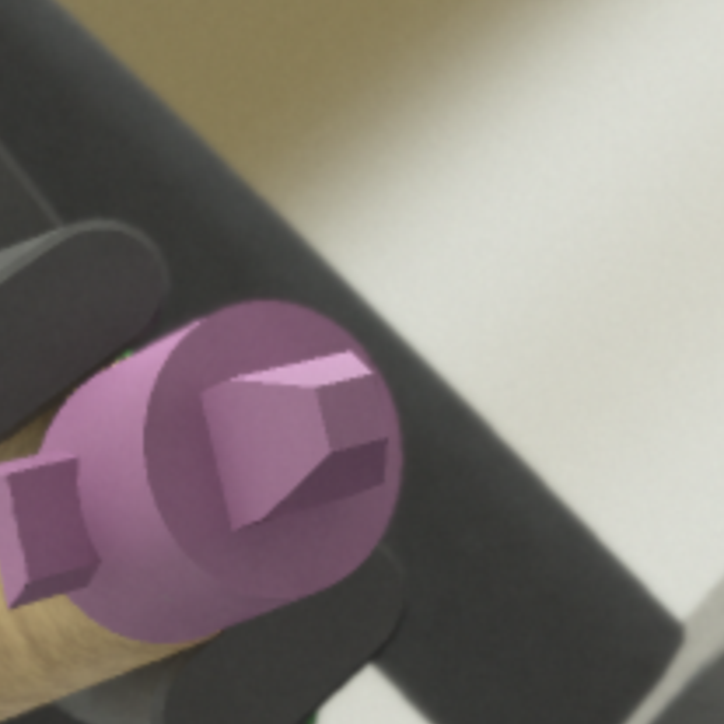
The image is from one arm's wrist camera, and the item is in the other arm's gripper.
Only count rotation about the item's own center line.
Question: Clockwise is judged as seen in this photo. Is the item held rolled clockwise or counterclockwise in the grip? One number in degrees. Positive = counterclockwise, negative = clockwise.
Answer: -26

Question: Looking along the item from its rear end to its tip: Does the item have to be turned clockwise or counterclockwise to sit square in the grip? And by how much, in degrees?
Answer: clockwise, 26 deg
